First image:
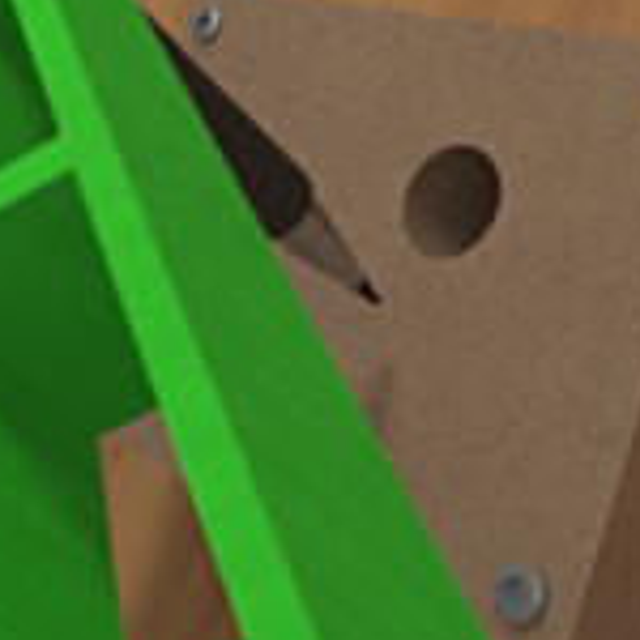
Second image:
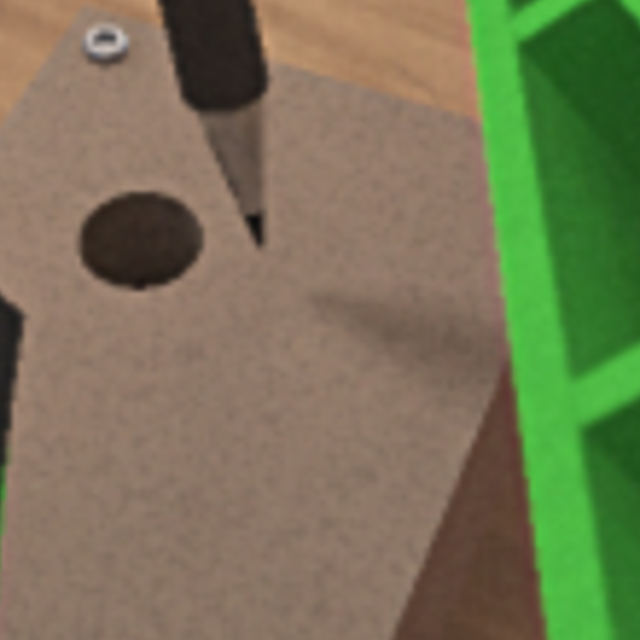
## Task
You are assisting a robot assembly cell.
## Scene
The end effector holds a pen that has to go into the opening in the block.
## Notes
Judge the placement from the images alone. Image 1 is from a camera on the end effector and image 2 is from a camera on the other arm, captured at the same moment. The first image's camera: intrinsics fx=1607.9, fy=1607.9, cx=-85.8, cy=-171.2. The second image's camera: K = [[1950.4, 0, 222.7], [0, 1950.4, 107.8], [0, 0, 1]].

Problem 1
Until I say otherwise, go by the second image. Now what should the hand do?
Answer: Tilt the pen's rear end 8° right and 11° closer to the camera, pivoting on its leading end. Move the pen 12 mm left and 6 mm farther from the camera. Then push it straight in.
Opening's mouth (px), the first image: [450, 200]
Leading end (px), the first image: [377, 301]
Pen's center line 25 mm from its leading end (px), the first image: [245, 172]
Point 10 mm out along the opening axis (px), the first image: [388, 166]
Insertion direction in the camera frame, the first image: [0.79, 0.46, 0.41]
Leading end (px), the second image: [260, 244]
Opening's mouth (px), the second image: [140, 239]
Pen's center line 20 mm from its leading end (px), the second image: [223, 80]
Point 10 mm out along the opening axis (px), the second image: [134, 174]
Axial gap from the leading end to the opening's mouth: 5 mm
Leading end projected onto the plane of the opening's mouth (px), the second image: [260, 277]
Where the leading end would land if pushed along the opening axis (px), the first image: [410, 318]
